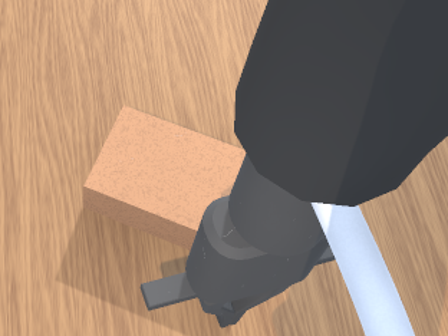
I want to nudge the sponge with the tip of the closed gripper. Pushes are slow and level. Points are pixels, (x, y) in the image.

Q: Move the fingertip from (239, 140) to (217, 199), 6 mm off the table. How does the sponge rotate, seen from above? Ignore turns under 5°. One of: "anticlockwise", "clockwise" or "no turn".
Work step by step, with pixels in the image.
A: In the image, it goes mostly down.
The center of mass is at (176, 184). Projected to the push's height, it's at (175, 190).
The push's line passes right of the center of mass.
Pushing down, right of the center of mass, turns it clockwise.
Answer: clockwise
